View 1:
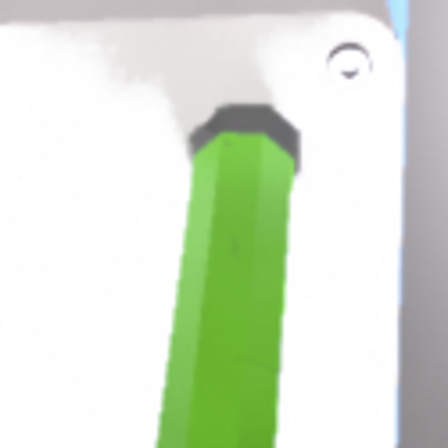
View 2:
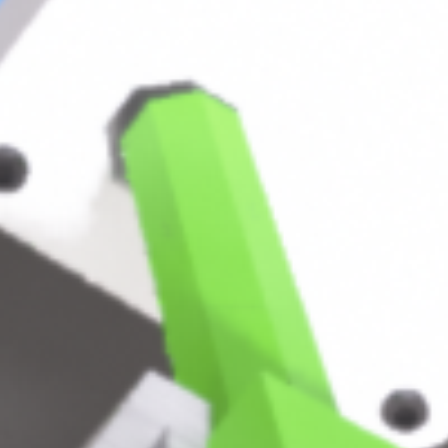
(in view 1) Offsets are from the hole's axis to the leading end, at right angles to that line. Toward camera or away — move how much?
1 mm toward the camera.
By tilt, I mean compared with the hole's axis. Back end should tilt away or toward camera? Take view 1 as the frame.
toward
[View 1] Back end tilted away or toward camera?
away
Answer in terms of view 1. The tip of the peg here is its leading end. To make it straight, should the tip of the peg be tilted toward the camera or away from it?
The tip should be tilted 7° away from the camera.
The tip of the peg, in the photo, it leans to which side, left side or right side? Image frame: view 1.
right
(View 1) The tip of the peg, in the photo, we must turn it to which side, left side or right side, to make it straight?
left
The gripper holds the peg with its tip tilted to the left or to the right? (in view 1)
The tip is tilted to the right.
